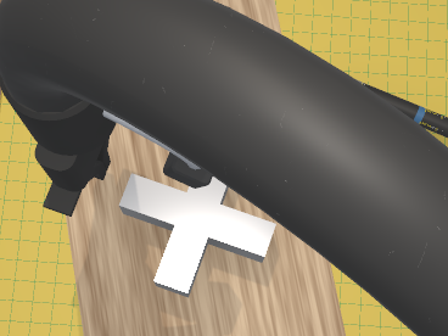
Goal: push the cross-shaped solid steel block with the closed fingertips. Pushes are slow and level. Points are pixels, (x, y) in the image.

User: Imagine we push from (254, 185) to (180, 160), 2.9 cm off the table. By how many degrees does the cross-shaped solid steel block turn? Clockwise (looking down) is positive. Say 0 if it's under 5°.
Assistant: -37
